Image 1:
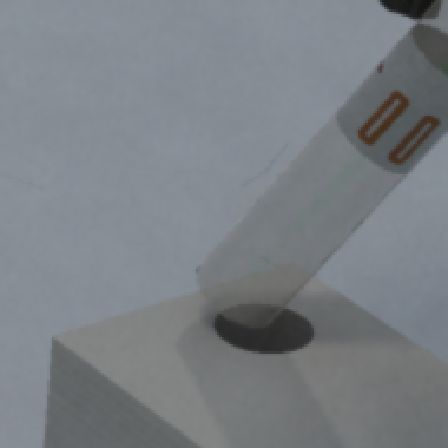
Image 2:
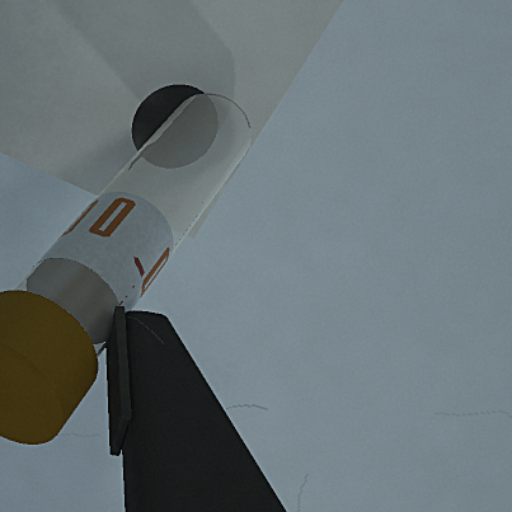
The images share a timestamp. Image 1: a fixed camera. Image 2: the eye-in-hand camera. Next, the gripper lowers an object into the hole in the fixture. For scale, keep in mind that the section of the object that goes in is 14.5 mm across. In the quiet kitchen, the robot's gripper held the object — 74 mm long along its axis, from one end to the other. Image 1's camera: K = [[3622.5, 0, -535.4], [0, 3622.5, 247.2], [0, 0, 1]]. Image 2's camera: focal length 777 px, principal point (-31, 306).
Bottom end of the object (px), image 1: (229, 299)
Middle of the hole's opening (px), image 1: (263, 328)
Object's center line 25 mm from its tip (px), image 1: (327, 191)
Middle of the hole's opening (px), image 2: (174, 127)
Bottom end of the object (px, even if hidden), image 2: (212, 129)
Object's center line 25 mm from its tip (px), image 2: (157, 197)
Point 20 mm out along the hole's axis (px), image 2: (193, 160)
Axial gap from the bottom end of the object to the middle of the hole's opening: 3.6 mm
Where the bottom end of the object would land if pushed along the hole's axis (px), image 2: (208, 124)
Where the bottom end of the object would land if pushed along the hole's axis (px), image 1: (227, 318)

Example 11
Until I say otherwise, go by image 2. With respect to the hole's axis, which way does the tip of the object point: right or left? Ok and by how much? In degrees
29 degrees right

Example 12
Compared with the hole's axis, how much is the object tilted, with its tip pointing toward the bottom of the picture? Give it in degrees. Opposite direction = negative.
-13

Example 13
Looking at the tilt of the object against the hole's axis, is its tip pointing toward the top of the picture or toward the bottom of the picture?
Up
